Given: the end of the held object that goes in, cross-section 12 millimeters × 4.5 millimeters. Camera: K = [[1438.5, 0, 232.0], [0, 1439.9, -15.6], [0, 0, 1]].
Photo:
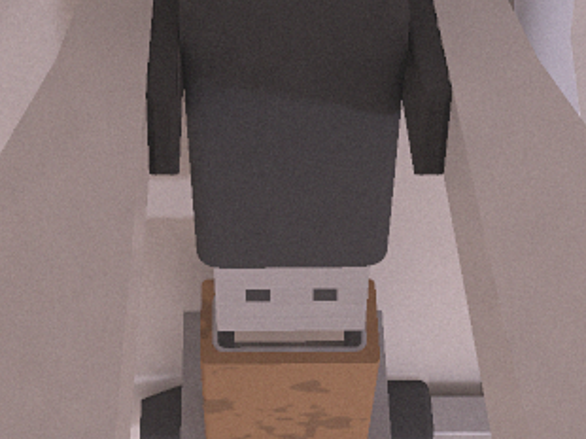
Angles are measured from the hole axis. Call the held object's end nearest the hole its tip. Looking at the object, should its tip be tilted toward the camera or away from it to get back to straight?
away

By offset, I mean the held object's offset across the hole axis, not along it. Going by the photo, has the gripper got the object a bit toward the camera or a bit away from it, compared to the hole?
A bit toward the camera, 2.8 mm.

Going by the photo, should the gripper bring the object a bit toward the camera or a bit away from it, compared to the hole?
A bit away from the camera, 2.8 mm.
